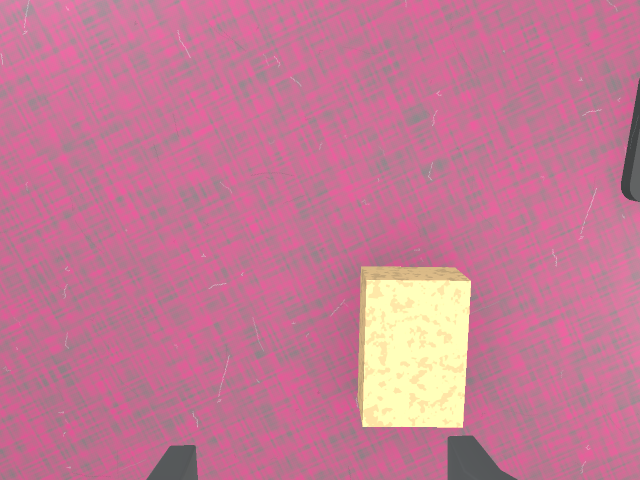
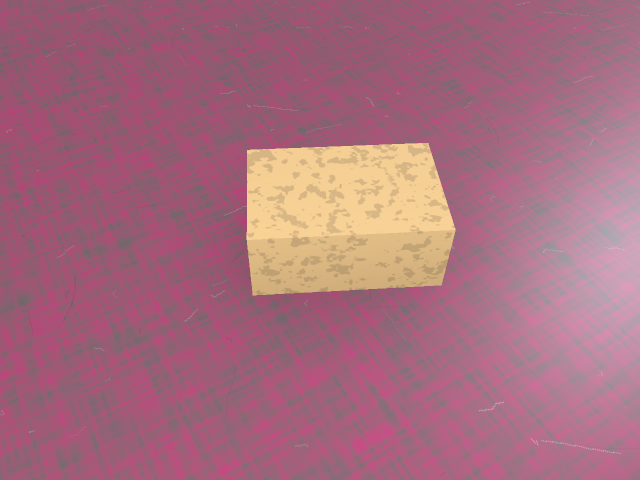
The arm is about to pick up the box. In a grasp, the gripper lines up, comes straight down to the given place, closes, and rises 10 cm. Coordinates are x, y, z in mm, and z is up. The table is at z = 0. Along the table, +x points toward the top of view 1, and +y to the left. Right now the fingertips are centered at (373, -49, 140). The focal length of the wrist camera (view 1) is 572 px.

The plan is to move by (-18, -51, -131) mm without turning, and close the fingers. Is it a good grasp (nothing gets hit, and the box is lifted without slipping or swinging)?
Yes.

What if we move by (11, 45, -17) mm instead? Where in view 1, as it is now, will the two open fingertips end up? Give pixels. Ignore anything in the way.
(50, 413) and (278, 406)

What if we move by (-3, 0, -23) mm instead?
(213, 445) and (429, 438)

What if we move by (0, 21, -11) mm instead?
(130, 458) and (363, 450)
